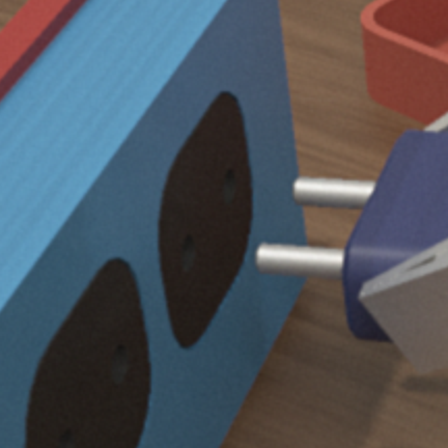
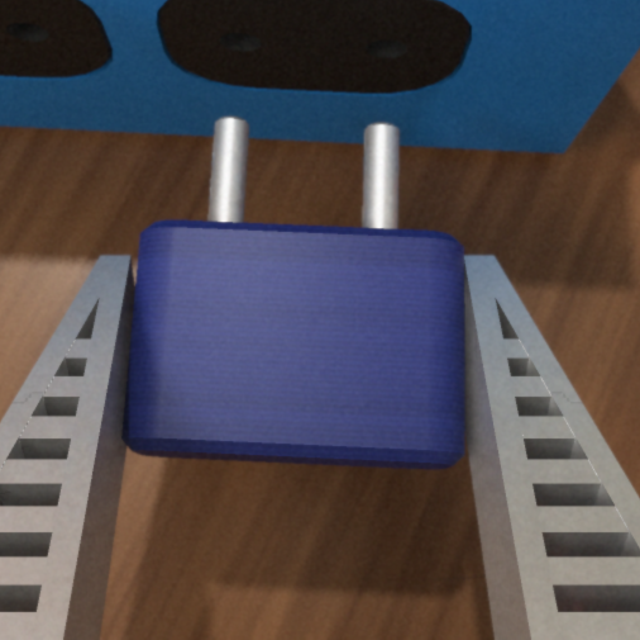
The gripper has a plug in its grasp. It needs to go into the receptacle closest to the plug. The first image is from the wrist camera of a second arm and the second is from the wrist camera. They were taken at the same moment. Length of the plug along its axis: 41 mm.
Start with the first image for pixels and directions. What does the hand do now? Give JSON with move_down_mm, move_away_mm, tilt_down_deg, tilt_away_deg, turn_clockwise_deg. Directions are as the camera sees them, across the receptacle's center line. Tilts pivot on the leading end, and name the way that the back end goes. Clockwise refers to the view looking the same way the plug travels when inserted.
{"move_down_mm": 0.1, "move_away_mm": 0.3, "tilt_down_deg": 0, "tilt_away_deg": 0, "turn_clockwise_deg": 0}
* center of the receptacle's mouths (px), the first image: [209, 219]
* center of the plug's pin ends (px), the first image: [277, 224]
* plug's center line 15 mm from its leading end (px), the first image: [375, 230]
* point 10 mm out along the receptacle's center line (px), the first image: [272, 223]
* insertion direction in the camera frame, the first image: [-0.96, -0.08, 0.25]
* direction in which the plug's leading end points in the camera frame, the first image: [-0.97, -0.08, 0.24]
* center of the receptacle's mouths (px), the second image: [313, 45]
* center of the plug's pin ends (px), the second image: [307, 124]
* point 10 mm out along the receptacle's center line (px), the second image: [309, 117]
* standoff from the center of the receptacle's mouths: 11.0 mm
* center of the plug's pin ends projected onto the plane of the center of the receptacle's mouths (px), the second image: [311, 44]
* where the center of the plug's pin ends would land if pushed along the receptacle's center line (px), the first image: [208, 218]
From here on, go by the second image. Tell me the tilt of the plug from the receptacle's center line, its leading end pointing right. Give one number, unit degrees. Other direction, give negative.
0
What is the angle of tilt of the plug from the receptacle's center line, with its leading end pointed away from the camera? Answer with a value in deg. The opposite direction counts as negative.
0
